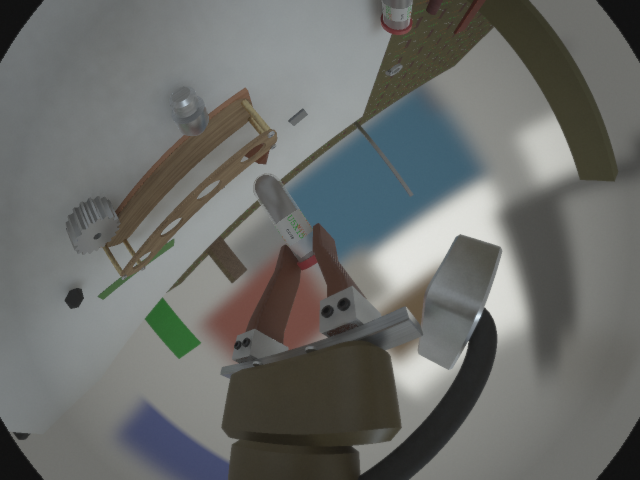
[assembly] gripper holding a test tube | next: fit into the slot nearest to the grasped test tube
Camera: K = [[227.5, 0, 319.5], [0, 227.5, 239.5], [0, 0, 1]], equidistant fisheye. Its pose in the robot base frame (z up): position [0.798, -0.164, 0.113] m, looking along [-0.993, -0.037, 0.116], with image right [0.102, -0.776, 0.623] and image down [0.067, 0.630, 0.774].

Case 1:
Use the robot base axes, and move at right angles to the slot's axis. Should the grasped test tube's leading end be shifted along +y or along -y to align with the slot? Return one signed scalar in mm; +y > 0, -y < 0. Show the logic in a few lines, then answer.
Move right ≈ 6.7 mm, along [0.03, -1.00, 0.00]
Move farther from the camera ≈ -1.5 mm, along [-1.00, -0.03, -0.08]
y: 6.7 × -1.0 + -1.5 × -0.03 = -6.7 mm
So: -6.7

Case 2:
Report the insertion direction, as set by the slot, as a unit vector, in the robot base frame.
[0.08, 0.00, -1.00]

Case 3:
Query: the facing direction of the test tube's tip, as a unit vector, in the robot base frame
[0.00, -0.09, -1.00]

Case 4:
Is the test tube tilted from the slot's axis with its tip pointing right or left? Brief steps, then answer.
Tip at [259, 176]
50 mm back along its center line: [296, 231]
If it were straight, that would be at [301, 227]
The difference has a component of 5.8 px left
At about 1.35 px/mm, that's 5.8 / 1.35 = 4.3 mm
Its tail end leans asin(4.3 / 50) = 5° that way, so its tip points right
So: Right

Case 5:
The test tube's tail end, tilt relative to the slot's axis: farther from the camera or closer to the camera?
Closer

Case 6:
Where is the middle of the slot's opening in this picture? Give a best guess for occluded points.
[253, 153]

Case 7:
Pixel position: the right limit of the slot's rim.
[265, 144]

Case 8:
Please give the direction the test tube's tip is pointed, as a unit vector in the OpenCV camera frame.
[-0.55, -0.83, -0.11]

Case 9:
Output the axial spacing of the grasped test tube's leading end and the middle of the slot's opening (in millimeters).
16.8

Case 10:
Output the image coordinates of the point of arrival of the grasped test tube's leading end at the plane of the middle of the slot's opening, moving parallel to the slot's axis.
[246, 159]
